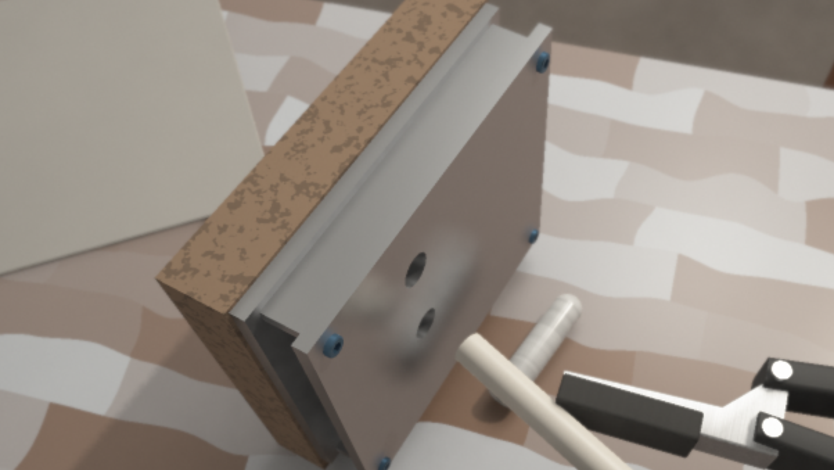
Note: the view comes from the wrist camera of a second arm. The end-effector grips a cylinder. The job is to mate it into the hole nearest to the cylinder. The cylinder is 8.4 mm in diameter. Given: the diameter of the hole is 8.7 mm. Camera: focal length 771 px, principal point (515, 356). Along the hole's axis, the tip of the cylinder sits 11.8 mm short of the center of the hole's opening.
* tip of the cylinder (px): (467, 347)
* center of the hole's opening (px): (425, 323)
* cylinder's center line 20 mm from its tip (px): (525, 399)
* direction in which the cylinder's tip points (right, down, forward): [-0.71, -0.62, 0.33]
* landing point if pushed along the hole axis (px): (426, 326)
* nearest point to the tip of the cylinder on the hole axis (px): (467, 344)

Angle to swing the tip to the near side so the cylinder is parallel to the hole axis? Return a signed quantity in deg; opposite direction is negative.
7.4

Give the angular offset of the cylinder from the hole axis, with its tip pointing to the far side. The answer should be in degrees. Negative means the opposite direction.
7.4

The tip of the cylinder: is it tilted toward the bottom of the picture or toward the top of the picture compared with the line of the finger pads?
up
